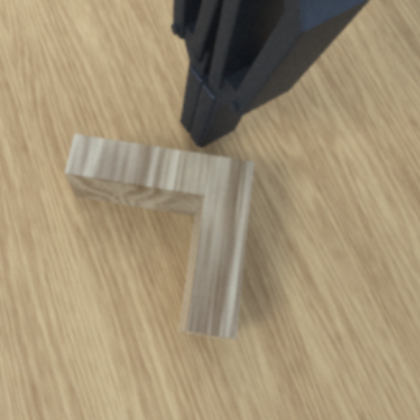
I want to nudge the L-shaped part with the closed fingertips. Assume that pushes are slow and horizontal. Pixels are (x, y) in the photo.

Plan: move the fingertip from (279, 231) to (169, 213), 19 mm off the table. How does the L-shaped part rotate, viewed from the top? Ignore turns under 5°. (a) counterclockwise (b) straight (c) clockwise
b

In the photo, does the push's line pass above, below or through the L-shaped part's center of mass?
Through it

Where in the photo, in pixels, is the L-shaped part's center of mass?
(179, 216)

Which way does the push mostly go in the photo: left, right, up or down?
left
